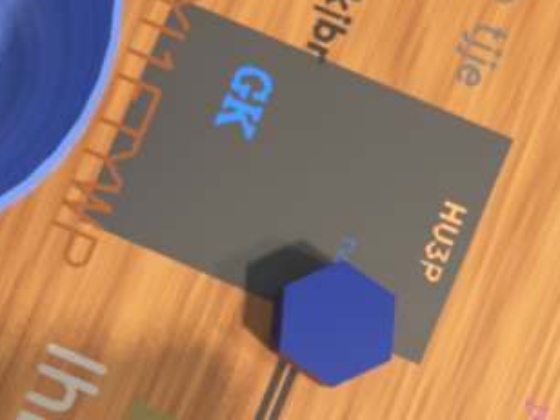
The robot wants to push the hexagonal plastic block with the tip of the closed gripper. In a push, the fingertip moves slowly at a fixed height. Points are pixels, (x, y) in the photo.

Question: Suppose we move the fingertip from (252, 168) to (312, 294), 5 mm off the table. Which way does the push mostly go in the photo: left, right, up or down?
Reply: down

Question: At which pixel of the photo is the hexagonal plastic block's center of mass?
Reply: (330, 324)

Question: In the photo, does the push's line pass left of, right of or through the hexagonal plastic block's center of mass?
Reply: Through it

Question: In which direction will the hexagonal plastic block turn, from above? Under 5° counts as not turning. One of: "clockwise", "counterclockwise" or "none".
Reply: none
